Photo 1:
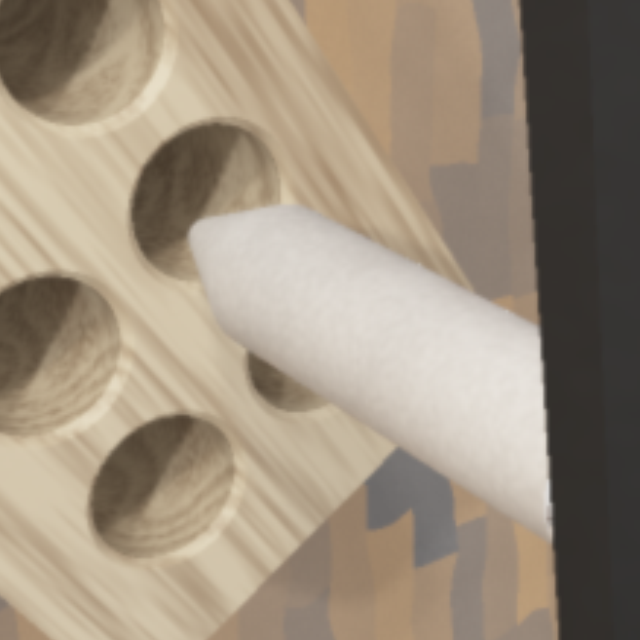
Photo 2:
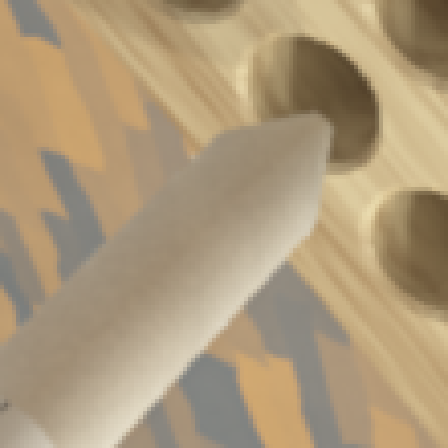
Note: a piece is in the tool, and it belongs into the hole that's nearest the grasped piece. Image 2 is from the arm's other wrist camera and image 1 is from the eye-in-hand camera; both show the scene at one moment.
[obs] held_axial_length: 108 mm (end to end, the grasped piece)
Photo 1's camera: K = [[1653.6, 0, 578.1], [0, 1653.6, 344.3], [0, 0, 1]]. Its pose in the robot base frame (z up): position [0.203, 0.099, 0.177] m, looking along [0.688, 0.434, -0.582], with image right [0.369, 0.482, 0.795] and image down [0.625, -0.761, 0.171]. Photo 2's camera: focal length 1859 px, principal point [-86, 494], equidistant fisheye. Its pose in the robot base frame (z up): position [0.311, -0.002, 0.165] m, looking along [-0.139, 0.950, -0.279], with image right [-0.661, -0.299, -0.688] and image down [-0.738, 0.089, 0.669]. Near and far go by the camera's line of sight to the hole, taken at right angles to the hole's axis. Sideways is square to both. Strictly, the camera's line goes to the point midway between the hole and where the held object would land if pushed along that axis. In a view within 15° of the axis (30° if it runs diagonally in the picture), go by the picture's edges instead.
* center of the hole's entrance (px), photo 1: [213, 206]
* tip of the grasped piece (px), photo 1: [204, 235]
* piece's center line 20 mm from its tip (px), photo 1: [332, 309]
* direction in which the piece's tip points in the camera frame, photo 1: [-0.67, -0.35, 0.65]
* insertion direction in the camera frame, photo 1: [-0.64, -0.36, 0.67]
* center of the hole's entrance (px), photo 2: [308, 104]
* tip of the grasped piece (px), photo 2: [317, 126]
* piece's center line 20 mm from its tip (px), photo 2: [214, 233]
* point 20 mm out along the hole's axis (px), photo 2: [215, 205]
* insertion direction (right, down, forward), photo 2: [0.59, -0.62, 0.51]
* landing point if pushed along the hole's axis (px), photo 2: [338, 102]
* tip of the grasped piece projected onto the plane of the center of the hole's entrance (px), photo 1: [178, 218]
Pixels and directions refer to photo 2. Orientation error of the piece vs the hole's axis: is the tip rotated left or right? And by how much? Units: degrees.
1° right
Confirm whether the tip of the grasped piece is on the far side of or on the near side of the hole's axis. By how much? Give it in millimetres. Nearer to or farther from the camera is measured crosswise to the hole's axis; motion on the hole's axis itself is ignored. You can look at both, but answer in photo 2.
3 mm to the near side
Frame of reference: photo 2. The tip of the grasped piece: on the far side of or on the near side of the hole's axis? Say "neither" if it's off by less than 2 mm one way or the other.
near side
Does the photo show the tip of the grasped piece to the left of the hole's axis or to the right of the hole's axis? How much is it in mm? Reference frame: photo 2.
2 mm right
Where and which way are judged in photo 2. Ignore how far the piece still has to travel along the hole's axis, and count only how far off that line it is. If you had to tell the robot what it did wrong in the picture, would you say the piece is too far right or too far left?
I'd say it's too far right.
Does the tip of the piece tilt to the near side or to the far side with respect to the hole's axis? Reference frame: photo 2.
near side
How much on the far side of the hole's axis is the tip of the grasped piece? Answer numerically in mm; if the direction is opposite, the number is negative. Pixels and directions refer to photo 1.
-2
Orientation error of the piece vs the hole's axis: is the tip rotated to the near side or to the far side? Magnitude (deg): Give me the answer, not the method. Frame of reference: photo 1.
1° to the near side
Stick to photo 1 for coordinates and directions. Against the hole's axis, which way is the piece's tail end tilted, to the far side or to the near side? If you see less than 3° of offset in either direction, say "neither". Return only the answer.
neither
